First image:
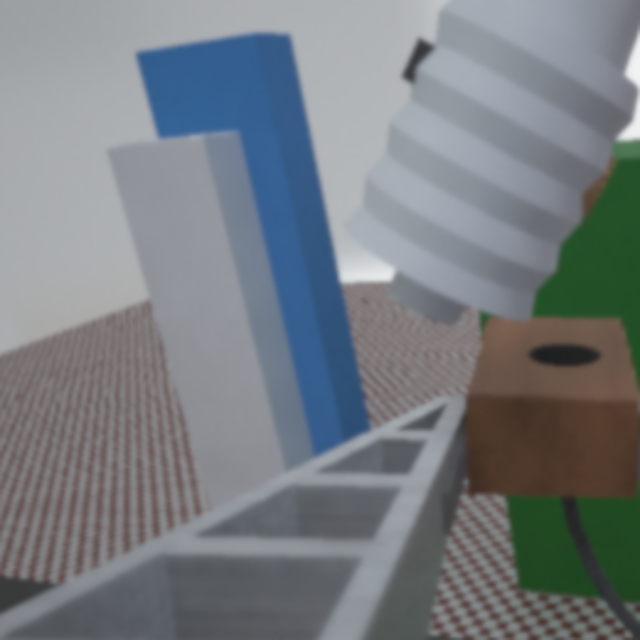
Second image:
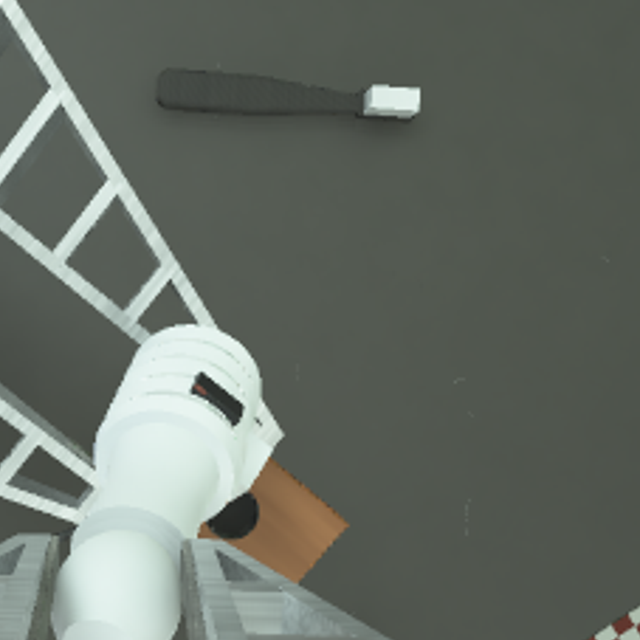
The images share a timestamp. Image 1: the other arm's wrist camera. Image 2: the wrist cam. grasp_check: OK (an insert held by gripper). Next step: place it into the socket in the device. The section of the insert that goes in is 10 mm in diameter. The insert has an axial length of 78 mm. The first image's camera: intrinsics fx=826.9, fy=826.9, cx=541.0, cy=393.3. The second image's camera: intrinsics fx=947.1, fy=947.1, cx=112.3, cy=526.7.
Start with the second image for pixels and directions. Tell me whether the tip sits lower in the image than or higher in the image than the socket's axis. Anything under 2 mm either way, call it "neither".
higher
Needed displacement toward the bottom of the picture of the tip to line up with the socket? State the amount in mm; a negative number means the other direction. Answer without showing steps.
31.4
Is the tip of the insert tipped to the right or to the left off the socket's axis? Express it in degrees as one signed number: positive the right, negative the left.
13
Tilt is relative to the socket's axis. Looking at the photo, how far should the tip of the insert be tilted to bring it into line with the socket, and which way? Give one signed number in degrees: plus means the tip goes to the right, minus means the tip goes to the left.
-13°
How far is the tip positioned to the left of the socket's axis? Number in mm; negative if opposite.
9.1
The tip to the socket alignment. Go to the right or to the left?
right
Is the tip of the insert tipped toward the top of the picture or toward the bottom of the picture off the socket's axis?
up
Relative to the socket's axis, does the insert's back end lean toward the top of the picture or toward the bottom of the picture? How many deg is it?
down, 24°
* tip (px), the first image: (422, 306)
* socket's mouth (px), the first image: (564, 354)
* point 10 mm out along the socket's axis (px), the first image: (565, 295)
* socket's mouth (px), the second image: (232, 513)
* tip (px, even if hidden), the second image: (198, 373)
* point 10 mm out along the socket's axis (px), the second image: (237, 523)
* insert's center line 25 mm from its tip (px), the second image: (174, 439)
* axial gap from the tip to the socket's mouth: 15.2 mm
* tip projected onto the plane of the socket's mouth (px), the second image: (193, 368)
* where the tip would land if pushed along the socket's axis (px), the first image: (426, 416)
